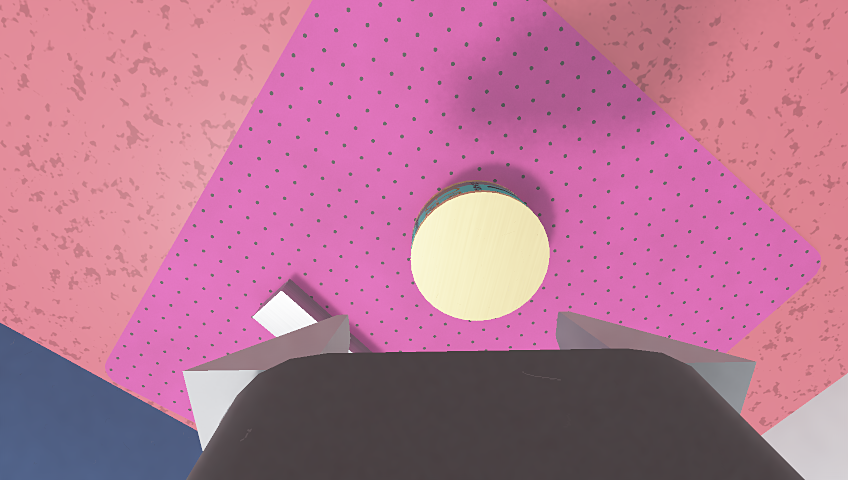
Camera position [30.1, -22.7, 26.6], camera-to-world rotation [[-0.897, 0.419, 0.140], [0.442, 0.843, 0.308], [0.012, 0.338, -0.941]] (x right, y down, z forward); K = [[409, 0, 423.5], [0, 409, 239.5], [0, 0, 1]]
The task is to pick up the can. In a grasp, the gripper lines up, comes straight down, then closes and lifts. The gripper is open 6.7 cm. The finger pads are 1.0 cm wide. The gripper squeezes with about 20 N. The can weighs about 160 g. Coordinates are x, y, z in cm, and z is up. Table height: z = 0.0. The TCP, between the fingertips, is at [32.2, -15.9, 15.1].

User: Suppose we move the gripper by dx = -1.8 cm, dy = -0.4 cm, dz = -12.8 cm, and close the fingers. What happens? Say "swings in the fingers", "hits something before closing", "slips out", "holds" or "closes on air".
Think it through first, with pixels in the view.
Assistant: Open fingertips: [405, 197] and [515, 196]
Their height above the table: 2.3 cm
Way in: a finger hits the can at [521, 207].
Answer: hits something before closing

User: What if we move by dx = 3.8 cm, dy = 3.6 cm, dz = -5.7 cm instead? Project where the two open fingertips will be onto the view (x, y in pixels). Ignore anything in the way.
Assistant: [337, 352] and [472, 350]

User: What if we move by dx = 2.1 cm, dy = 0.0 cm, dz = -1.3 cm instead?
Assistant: [305, 329] and [491, 326]

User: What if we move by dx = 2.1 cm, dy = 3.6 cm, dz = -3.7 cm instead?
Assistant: [362, 364] and [514, 361]

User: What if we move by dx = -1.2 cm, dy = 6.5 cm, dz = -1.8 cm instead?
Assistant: [460, 414] and [623, 411]

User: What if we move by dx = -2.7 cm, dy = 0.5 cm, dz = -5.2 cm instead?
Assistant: [427, 247] and [580, 245]

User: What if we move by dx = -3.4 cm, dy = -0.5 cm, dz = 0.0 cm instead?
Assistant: [437, 270] and [654, 267]

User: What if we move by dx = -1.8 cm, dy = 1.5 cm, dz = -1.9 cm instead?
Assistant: [418, 311] and [598, 308]

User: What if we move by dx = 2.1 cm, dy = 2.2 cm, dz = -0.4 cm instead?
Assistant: [329, 393] and [518, 390]
